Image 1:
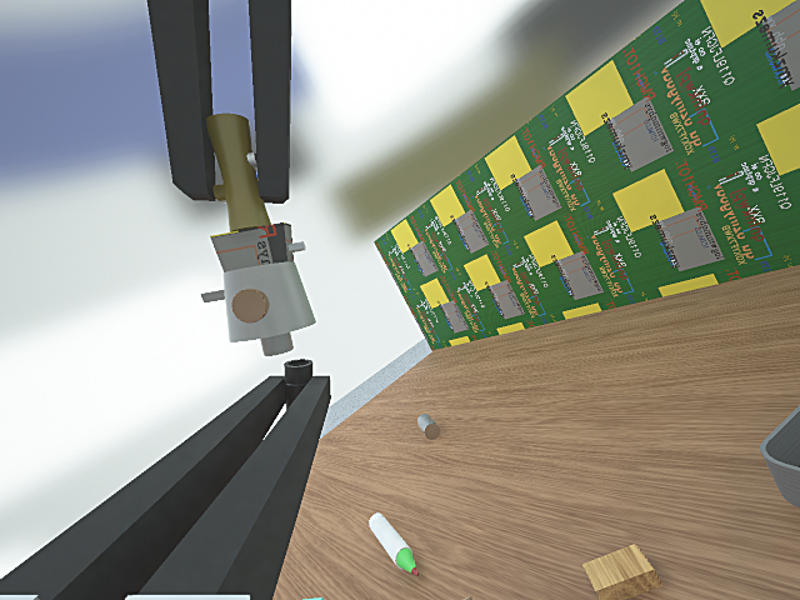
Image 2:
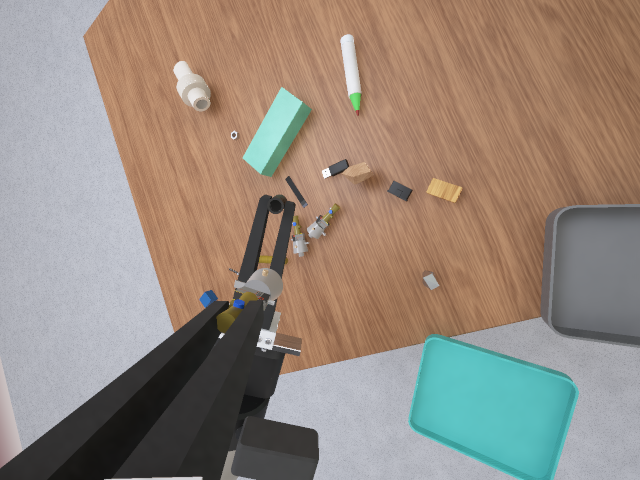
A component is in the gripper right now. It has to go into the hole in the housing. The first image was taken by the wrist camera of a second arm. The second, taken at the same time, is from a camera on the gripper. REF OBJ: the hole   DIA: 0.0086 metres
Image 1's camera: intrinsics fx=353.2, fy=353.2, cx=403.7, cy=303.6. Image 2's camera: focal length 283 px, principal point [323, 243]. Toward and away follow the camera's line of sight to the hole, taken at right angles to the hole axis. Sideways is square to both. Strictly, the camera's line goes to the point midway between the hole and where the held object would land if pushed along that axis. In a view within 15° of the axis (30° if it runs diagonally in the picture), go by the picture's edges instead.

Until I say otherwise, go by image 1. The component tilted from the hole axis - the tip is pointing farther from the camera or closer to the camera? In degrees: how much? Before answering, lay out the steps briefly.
If it were straight, the component would be seen about 75° from end-on
It's seen about 80° from end-on
Its back end leans 80 - 75 = 5° farther from the camera, so its tip points closer to the camera
Final answer: Closer, 5 deg

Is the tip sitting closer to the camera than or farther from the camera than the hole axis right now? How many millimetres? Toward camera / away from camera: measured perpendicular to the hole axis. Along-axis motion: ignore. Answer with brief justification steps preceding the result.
Tip at [279, 352], hole at [298, 362]
Gap along the axis ≈ 18.3 mm
Pushed straight in, it lands at [282, 414]
Its miss has a component of 47.5 px closer to the camera
Scale that way ≈ 0.96 px/mm
Offset = 47.5 / 0.96 = 49.5 mm
Final answer: Closer, 49.5 mm
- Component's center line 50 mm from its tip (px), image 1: [238, 169]
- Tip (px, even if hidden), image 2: [269, 281]
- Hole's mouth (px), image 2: [275, 205]
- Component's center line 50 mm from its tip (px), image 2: [237, 312]
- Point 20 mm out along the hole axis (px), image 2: [270, 210]
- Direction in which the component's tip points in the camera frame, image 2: [0.15, -0.19, 0.97]
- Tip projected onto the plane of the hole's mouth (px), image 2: [273, 272]
